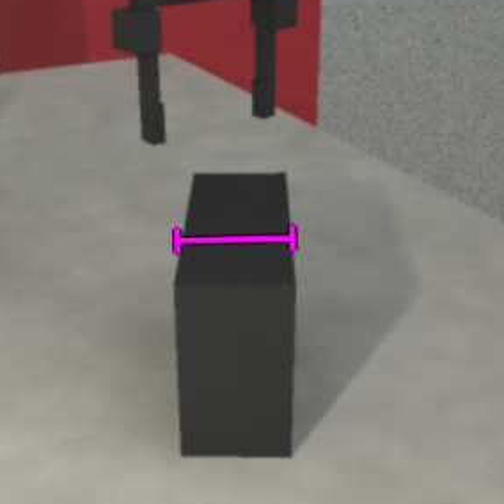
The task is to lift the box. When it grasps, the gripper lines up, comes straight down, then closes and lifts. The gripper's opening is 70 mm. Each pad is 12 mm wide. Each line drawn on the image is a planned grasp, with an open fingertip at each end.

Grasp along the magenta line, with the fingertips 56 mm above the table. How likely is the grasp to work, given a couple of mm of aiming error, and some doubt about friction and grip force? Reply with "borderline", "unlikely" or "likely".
likely
